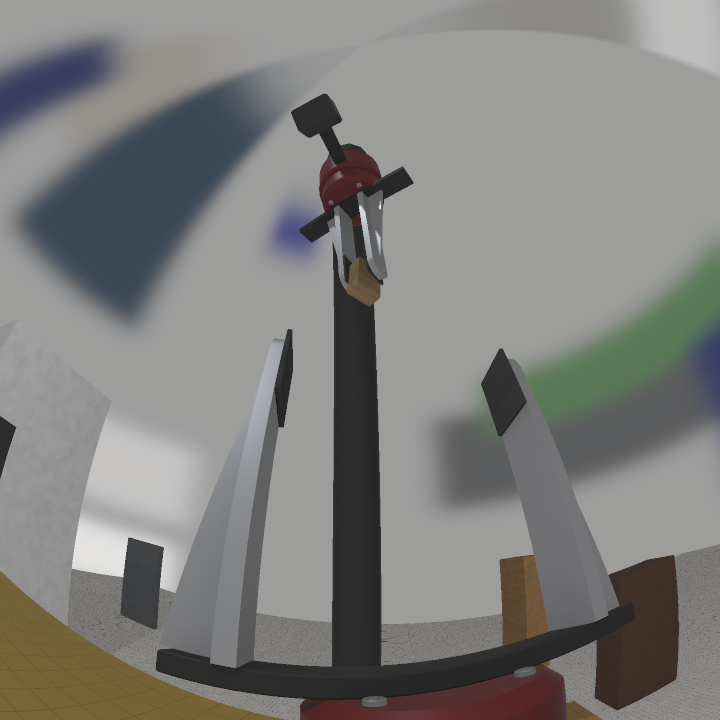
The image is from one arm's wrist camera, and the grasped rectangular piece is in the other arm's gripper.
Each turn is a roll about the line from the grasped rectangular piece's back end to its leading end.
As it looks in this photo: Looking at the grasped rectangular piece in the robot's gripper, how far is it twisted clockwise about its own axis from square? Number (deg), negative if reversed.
-18
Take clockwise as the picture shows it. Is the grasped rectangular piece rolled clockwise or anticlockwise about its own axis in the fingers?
Anticlockwise
